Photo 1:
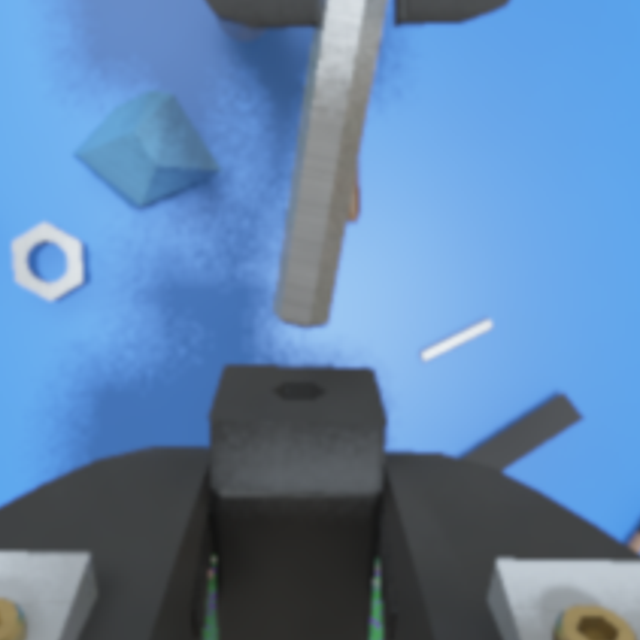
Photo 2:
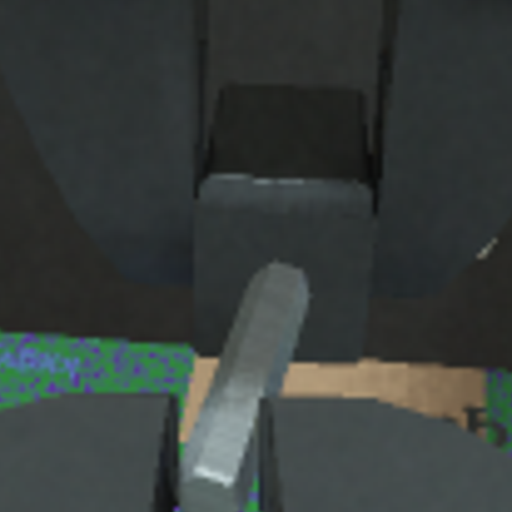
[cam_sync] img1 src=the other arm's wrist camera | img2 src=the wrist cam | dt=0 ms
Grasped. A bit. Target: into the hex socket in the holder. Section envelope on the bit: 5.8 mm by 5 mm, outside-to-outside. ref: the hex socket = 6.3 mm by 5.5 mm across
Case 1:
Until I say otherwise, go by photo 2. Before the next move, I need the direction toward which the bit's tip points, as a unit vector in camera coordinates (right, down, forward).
[0.19, -0.56, 0.81]
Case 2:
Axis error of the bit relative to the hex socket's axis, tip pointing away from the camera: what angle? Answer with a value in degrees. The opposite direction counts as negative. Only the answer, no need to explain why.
0
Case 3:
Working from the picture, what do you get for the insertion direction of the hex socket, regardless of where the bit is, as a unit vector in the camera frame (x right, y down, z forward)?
[0.05, -0.57, 0.82]
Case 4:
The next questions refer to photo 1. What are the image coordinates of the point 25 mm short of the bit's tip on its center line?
(347, 31)
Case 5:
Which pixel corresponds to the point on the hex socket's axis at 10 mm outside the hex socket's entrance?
(301, 301)
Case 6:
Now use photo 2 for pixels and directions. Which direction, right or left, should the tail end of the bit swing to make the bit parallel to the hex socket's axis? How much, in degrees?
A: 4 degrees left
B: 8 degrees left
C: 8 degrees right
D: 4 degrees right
C
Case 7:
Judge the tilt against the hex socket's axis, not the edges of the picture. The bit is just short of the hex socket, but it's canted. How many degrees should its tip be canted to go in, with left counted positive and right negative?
+8°
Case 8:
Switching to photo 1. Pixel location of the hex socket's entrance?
(299, 391)
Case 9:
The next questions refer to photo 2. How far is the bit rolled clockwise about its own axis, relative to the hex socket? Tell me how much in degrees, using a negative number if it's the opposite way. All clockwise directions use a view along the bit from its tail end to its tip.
14
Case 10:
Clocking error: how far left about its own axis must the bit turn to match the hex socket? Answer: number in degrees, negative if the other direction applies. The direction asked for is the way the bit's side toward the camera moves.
14
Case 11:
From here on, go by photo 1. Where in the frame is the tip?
(299, 321)
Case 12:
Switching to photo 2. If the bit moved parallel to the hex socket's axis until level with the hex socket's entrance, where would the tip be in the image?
(284, 239)
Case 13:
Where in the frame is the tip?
(281, 285)
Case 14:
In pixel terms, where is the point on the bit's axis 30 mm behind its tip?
(214, 478)
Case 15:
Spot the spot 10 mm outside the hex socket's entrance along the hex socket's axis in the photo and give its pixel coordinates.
(277, 341)
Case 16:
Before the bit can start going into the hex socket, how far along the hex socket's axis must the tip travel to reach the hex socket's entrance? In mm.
9.6 mm
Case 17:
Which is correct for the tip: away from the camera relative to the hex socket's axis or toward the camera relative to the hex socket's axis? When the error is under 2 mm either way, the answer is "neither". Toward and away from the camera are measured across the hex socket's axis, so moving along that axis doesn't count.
toward
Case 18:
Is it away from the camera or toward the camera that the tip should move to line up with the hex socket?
away
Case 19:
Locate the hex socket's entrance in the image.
(280, 291)
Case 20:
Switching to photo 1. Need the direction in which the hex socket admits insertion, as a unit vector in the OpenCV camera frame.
[-0.04, 0.90, 0.44]
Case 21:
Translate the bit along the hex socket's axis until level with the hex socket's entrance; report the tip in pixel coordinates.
(298, 411)
